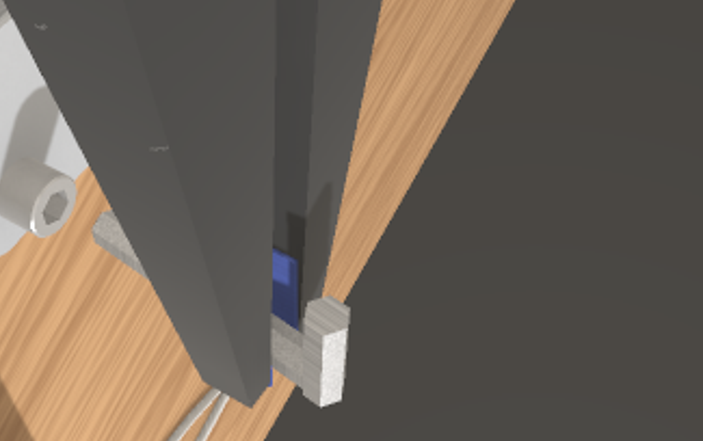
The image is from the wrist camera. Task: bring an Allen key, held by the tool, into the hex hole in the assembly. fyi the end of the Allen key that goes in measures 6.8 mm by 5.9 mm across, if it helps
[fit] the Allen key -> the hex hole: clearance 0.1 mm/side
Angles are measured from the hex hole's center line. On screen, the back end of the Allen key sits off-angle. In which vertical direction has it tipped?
Down

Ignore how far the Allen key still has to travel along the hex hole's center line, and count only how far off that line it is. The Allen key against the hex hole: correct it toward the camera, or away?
away

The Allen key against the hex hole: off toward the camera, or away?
toward the camera

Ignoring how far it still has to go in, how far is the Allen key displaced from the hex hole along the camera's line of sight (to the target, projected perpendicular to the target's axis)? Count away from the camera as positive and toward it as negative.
-2.3 mm

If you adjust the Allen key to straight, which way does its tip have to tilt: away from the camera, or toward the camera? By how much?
Toward the camera, 3.2 degrees

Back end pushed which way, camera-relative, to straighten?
Away from the camera.

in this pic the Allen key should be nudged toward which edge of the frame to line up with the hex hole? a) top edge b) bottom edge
b

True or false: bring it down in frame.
True
